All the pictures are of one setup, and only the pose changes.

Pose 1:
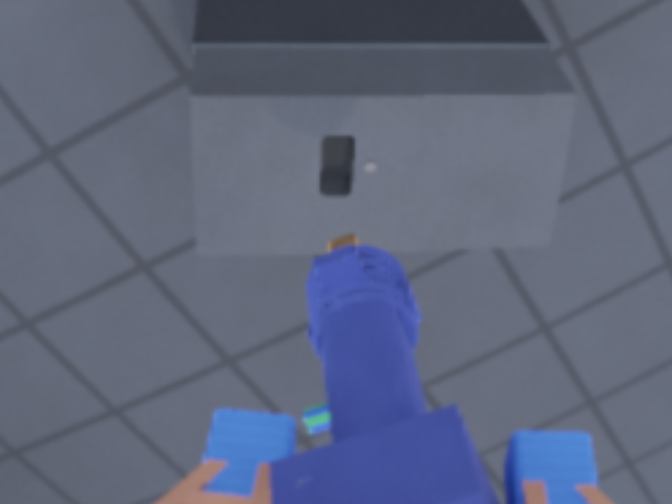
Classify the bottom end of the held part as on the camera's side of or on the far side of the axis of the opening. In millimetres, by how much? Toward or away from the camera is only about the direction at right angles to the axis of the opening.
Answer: 0.5 mm to the far side

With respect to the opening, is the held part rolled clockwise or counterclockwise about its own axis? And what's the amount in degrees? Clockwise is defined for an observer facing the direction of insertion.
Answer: 22° counterclockwise
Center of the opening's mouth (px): [337, 166]
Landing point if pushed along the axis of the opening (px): [337, 168]
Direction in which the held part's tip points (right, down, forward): [-0.13, -0.37, 0.92]

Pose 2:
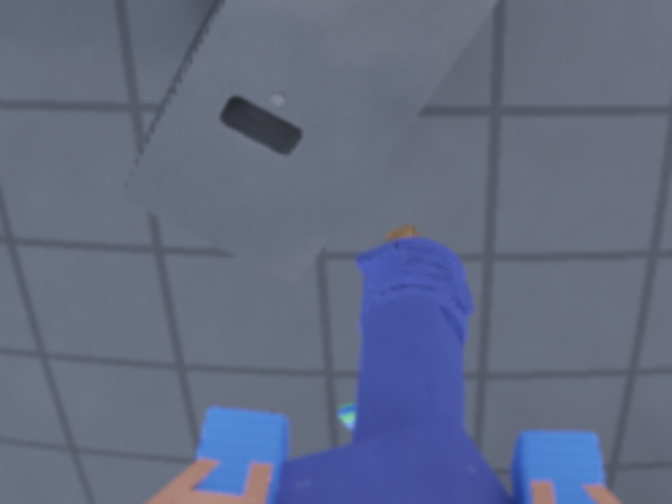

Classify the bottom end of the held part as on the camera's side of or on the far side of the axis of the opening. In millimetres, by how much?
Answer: 11.6 mm to the far side

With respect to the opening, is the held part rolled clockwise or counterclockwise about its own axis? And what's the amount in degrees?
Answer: 33° clockwise
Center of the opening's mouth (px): [260, 125]
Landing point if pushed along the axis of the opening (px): [416, 212]
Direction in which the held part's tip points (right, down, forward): [0.04, -0.41, 0.91]

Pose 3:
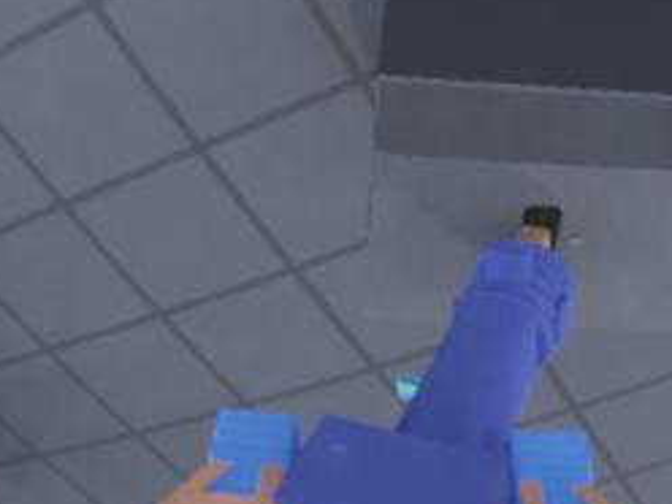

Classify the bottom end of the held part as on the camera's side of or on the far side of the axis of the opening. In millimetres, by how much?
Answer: 1.6 mm to the far side

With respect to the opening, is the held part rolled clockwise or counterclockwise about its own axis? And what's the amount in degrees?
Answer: 11° counterclockwise
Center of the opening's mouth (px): [537, 238]
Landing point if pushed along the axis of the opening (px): [535, 246]
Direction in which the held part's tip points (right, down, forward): [0.39, -0.42, 0.82]

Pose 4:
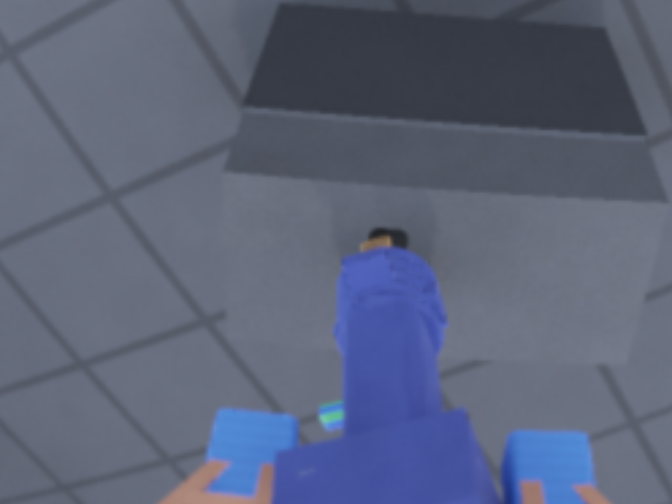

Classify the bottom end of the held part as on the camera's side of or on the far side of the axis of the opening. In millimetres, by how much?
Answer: 0.2 mm to the camera's side

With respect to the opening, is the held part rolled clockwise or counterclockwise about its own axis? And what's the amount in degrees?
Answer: 21° counterclockwise
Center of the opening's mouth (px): [386, 261]
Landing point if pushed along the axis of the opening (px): [386, 261]
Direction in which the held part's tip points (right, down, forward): [-0.04, -0.35, 0.93]

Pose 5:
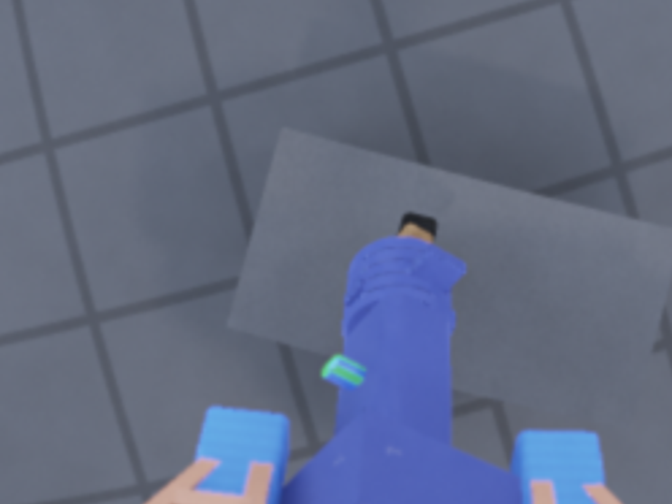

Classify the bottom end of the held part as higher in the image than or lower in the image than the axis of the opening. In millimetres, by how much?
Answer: 0.4 mm higher

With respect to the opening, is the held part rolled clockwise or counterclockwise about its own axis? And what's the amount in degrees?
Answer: 20° clockwise
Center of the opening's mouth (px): [411, 253]
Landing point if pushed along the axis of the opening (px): [400, 250]
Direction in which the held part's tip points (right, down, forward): [0.04, -0.41, 0.91]

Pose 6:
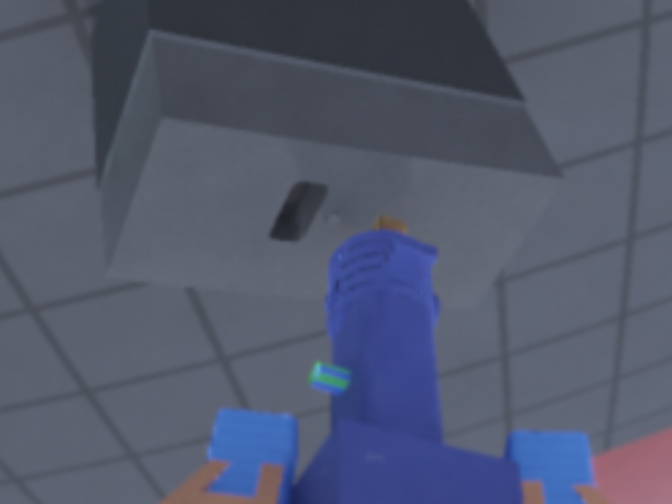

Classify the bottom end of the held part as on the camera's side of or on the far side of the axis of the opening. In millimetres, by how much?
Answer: 5.1 mm to the far side

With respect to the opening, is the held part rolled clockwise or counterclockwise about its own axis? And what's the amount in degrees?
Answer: 2° clockwise
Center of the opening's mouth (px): [298, 212]
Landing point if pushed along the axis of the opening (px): [368, 215]
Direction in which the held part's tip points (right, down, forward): [-0.03, -0.45, 0.89]

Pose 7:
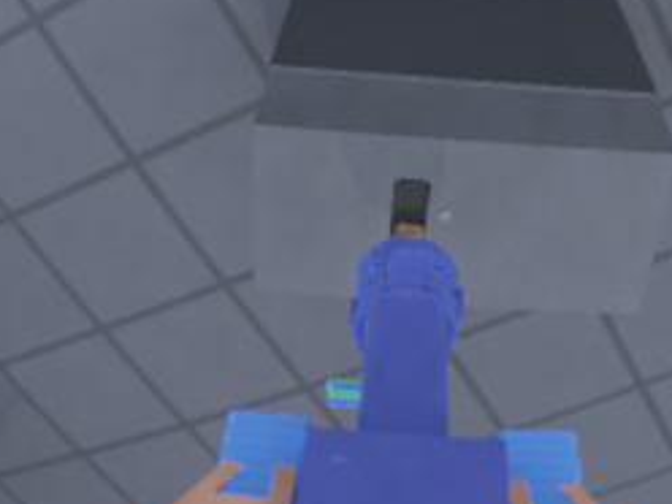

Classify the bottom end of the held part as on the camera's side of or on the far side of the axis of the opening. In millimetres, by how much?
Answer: 0.0 mm

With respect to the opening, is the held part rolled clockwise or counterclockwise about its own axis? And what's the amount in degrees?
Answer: 0°
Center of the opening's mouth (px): [409, 211]
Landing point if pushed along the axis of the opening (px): [409, 211]
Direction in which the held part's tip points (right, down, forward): [0.04, -0.41, 0.91]

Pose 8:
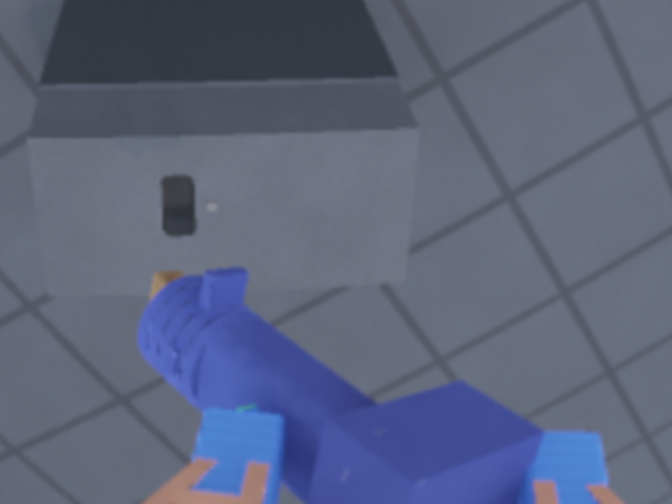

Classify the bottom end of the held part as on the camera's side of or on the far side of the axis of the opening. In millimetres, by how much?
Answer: 2.4 mm to the camera's side

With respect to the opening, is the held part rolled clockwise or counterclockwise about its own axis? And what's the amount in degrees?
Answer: 16° clockwise
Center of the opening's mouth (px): [178, 206]
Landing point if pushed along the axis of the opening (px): [161, 194]
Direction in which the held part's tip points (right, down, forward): [-0.68, -0.24, 0.69]
